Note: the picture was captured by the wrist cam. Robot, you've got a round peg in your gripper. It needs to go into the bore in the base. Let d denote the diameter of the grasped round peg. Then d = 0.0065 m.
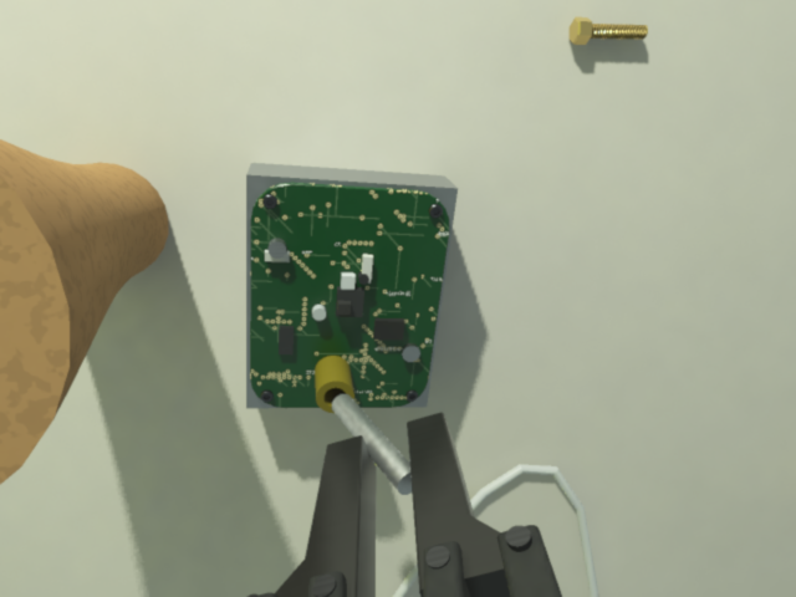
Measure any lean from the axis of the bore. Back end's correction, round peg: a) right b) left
b
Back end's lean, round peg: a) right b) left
a
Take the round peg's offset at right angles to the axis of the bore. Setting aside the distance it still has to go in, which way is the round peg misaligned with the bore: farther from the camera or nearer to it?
Nearer
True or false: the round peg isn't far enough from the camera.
True
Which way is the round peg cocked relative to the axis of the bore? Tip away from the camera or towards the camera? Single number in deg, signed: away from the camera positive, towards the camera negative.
0.3
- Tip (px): (341,403)
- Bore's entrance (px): (335,397)
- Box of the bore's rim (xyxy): [323, 387, 346, 406]
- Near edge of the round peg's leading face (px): (340,394)
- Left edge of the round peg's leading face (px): (331,407)
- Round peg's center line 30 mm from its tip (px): (391,462)
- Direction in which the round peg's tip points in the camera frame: [-0.49, -0.33, 0.81]
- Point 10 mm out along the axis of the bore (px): (337,416)
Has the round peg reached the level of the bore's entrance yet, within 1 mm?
No
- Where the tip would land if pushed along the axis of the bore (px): (340,389)
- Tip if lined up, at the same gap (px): (336,412)
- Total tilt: 20.7°
